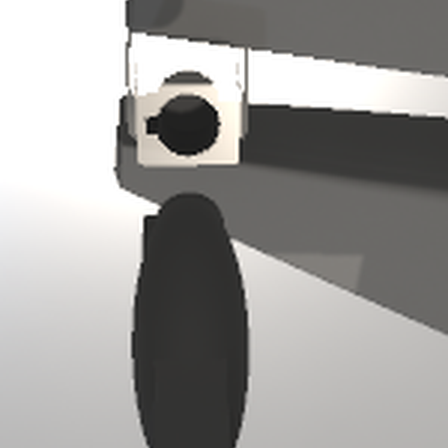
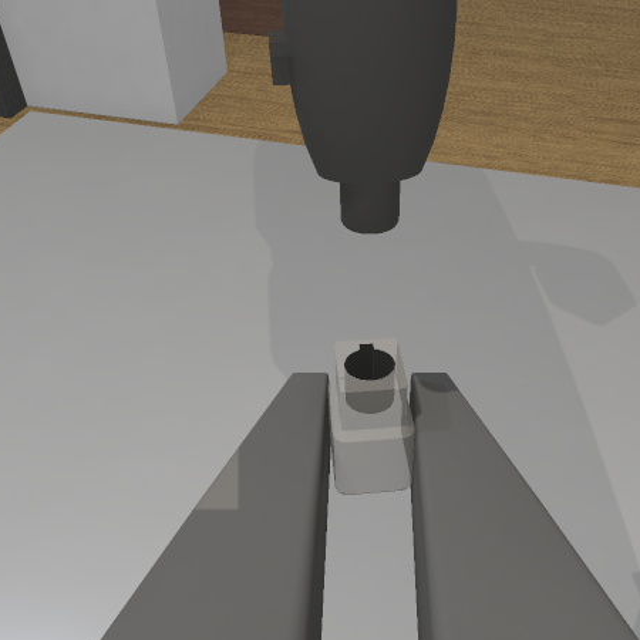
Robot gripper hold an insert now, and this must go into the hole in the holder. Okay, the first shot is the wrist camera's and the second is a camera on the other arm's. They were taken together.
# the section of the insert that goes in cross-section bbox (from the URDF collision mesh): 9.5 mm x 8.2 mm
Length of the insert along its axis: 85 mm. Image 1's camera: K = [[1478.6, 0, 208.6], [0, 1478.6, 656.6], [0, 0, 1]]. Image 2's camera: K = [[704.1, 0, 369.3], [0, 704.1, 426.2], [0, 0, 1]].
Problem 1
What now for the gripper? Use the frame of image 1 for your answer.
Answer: It's lined up and straight, so push it straight in.

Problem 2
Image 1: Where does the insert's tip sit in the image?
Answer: (189, 222)

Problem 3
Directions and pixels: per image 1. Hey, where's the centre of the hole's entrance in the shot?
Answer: (188, 125)

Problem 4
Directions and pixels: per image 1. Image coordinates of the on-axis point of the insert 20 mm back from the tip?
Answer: (190, 314)

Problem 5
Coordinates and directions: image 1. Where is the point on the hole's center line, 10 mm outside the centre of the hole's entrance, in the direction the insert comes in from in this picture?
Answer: (188, 161)

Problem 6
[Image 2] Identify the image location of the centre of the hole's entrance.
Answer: (369, 364)

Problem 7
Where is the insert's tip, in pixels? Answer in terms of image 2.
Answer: (369, 220)

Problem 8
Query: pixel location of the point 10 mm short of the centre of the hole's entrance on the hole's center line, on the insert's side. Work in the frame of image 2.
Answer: (369, 313)

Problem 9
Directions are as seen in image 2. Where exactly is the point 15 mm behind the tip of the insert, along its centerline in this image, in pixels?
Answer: (370, 109)

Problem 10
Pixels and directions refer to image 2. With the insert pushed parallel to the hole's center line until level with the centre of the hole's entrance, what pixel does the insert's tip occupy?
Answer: (369, 364)

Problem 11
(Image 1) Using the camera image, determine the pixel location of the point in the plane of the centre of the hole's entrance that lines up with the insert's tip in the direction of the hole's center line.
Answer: (188, 125)
